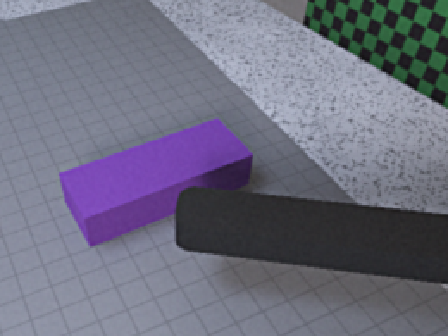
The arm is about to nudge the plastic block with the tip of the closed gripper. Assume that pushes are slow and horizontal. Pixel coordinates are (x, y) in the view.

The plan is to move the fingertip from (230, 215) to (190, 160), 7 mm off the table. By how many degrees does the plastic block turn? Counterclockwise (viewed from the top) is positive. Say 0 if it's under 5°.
34
